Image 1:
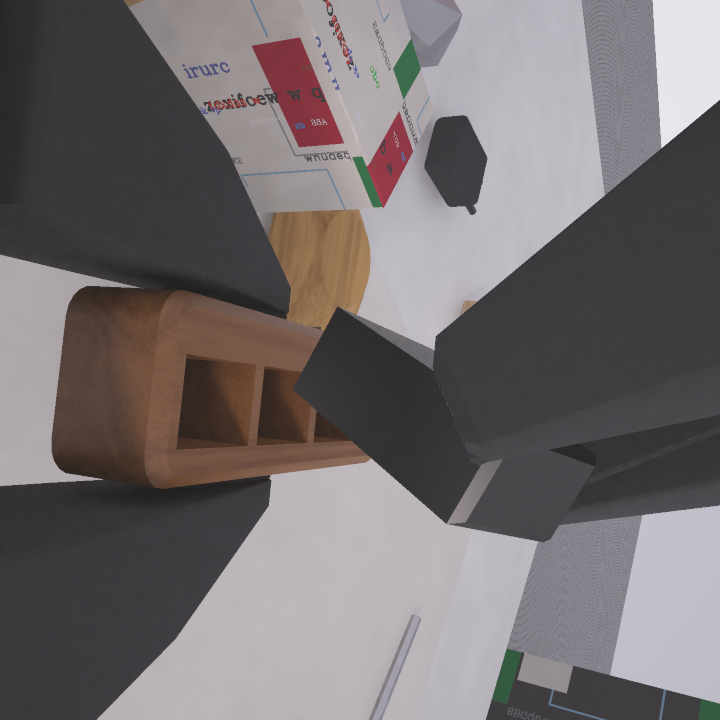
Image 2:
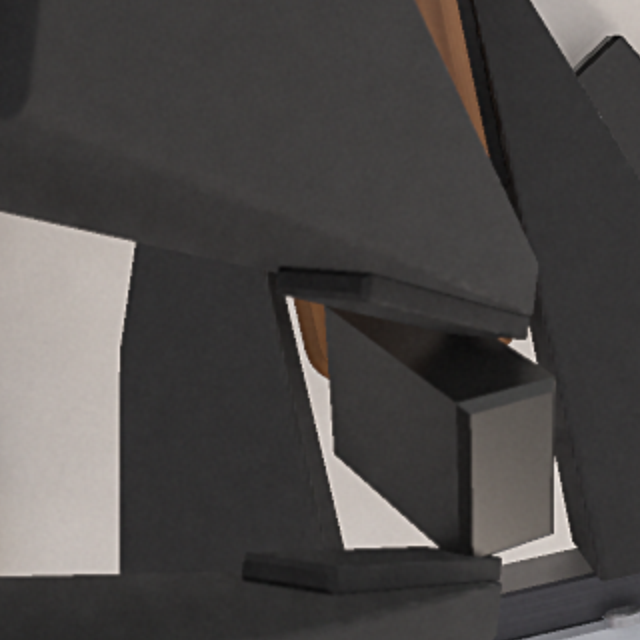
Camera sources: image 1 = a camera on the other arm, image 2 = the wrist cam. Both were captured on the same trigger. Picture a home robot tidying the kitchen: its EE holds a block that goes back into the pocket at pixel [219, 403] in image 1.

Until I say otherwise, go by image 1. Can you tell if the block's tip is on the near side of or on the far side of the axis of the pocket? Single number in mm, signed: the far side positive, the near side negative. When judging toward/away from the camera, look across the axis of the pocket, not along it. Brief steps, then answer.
Tip at (361, 364), pocket at (219, 403)
Gap along the axis ≈ 23.8 mm
Pushed straight in, it lands at (181, 349)
Its miss has a component of 43.8 px to the near side
Scale that way ≈ 4.25 px/mm
Offset = 43.8 / 4.25 = 10.3 mm
Answer: -10.3

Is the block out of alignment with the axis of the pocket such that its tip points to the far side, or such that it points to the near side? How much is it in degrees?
27° to the far side

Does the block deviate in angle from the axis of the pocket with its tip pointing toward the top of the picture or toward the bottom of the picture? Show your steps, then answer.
Tip at (361, 364)
20 mm back along its center line: (484, 455)
If it were straight, that would be at (542, 378)
The difference has a component of 80.8 px toward the bottom of the picture
At about 10.21 px/mm, that's 80.8 / 10.21 = 7.9 mm
Its back end leans asin(7.9 / 20) = 23° that way, so its tip points toward the top of the picture
Answer: up

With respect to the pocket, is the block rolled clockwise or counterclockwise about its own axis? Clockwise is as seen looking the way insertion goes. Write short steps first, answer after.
Across its tip, its midline runs from (343, 395) to (378, 332)
Matched to the pocket, that would run from (345, 395) to (376, 331)
So it's rolled about 4° clockwise
Answer: clockwise

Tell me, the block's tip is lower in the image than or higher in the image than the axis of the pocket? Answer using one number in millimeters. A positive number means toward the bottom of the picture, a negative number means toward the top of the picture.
-6.5

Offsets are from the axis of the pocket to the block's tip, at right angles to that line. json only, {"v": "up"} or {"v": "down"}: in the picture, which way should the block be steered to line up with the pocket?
{"v": "down"}

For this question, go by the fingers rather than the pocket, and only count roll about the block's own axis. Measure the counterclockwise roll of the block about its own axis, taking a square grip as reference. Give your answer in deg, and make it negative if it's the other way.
21

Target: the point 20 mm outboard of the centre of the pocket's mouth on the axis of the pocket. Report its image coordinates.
(356, 418)

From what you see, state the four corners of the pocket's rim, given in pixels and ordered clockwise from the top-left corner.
(186, 353), (256, 364), (247, 446), (176, 449)

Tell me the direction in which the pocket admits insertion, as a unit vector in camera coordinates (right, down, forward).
[-0.93, -0.07, 0.36]

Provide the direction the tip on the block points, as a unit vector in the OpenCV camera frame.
[-0.57, -0.42, 0.70]

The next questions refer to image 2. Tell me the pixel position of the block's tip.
(370, 366)

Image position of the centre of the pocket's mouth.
(411, 257)

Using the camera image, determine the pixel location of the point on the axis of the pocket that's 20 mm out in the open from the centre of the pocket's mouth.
(412, 252)

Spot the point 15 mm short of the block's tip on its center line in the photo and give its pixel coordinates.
(446, 425)

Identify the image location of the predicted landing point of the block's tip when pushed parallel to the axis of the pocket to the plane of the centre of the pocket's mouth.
(375, 356)
